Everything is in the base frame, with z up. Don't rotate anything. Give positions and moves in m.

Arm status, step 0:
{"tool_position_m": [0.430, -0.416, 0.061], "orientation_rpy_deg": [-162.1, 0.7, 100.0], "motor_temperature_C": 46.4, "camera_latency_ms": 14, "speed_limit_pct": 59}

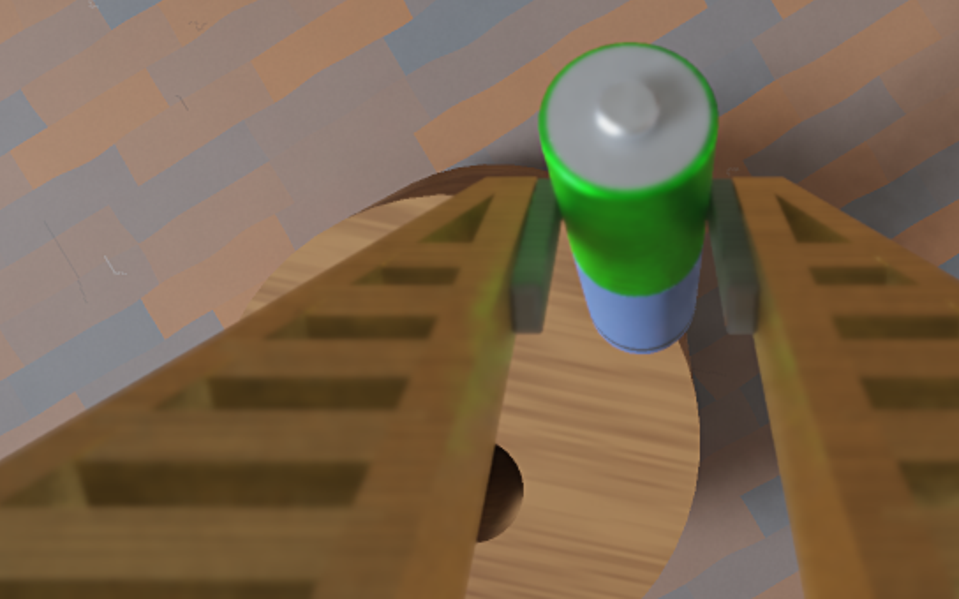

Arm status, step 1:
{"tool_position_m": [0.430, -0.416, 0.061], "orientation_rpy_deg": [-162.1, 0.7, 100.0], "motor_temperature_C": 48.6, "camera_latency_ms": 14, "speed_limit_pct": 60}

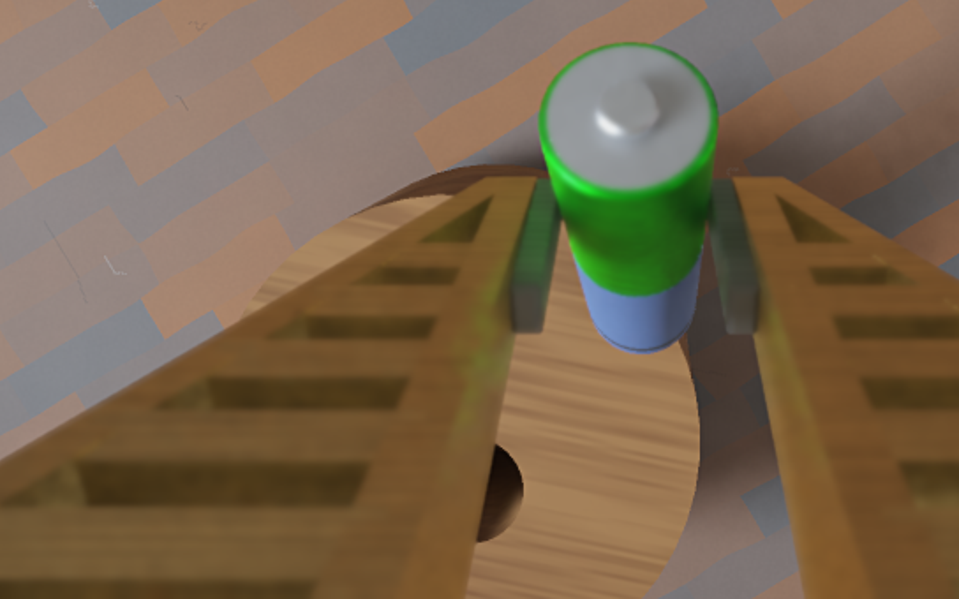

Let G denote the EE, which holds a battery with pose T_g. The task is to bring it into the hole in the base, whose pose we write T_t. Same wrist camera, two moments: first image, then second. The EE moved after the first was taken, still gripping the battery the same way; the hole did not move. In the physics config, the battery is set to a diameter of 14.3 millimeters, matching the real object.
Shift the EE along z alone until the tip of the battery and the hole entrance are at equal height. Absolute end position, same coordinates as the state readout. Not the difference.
[0.430, -0.416, 0.057]
